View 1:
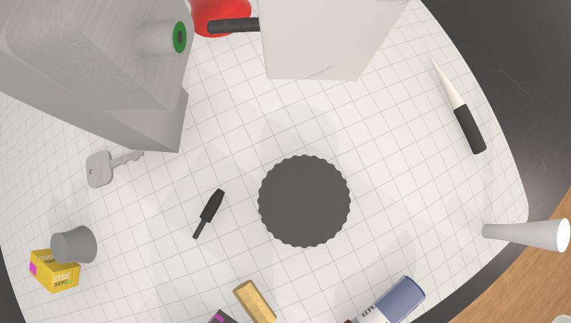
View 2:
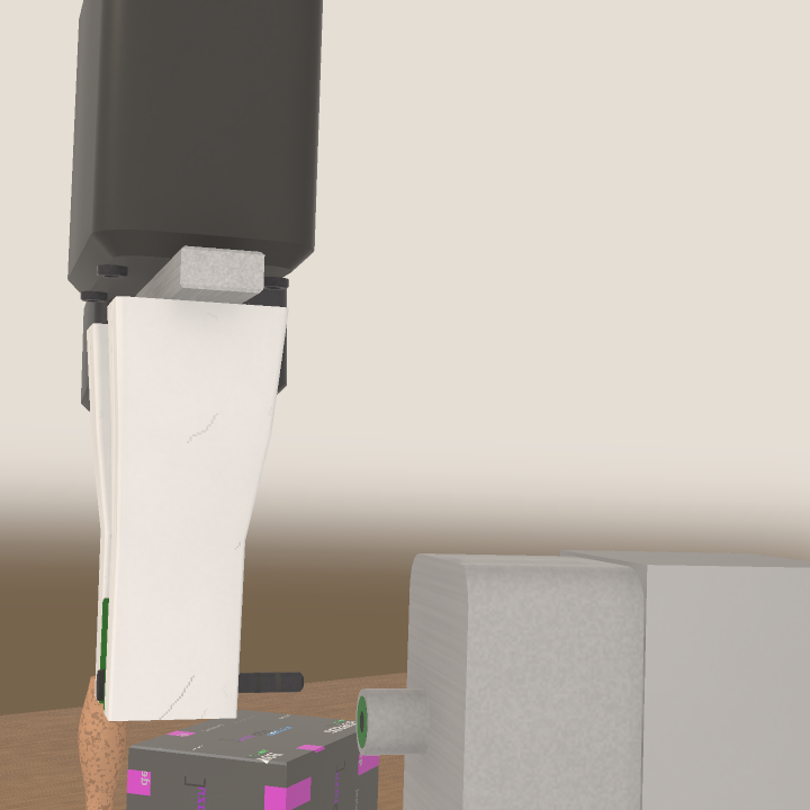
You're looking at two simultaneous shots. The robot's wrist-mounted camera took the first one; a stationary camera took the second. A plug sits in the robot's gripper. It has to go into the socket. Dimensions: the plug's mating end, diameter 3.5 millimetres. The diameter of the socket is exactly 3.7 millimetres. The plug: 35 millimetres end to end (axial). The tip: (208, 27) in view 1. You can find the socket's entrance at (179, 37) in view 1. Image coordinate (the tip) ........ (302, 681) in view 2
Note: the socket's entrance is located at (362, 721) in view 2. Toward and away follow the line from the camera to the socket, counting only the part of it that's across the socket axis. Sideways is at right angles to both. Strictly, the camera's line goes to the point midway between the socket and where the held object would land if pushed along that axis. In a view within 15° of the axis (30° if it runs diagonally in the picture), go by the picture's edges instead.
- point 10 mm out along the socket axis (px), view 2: (305, 722)
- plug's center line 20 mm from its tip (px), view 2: (188, 683)

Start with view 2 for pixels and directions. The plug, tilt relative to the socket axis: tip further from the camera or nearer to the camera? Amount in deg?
5° further

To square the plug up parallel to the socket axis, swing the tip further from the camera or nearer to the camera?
nearer
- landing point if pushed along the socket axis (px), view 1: (168, 29)

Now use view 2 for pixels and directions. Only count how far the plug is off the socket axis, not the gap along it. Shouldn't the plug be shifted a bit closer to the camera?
Yes

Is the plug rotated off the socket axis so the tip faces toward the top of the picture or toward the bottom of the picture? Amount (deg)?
1° up
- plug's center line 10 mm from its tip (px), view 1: (250, 24)
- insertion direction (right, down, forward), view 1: [-1.00, -0.08, 0.01]
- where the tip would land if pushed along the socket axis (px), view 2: (360, 681)
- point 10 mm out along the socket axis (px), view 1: (214, 35)

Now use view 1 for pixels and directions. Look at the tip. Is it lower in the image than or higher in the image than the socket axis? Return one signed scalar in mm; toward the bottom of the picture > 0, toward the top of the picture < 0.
-2.2

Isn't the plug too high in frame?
Yes

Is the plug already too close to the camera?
Yes

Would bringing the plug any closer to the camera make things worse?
Yes

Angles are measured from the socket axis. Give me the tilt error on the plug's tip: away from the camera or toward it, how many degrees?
Toward the camera, 3°

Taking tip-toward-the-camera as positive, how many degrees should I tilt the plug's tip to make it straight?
-3 degrees
